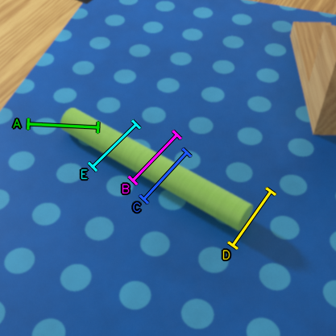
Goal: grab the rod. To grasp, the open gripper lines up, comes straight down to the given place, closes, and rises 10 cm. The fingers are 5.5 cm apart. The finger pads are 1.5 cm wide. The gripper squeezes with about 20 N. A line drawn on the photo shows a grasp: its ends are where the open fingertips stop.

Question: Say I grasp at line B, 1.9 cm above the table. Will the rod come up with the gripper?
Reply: No.
